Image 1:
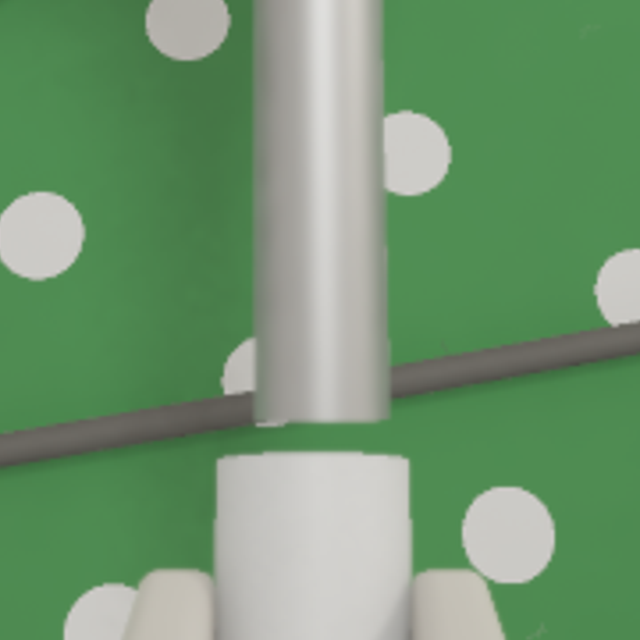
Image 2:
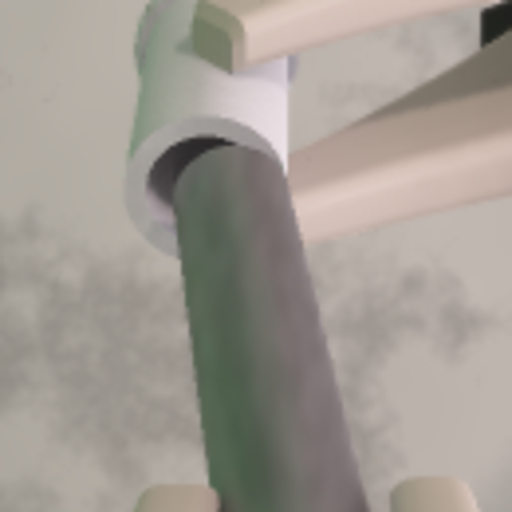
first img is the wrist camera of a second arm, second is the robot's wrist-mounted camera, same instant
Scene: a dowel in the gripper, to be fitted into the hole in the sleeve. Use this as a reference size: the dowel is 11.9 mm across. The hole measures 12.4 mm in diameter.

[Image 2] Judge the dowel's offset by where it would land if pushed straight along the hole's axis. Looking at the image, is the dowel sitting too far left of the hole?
No
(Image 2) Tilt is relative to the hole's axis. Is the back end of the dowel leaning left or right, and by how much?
Right, 7°
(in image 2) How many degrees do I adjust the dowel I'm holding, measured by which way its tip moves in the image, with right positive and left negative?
7°
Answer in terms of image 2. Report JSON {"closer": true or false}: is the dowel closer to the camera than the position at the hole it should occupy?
{"closer": true}
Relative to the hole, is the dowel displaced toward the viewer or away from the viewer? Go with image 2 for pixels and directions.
Toward the viewer
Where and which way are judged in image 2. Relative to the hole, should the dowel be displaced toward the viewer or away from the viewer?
Away from the viewer
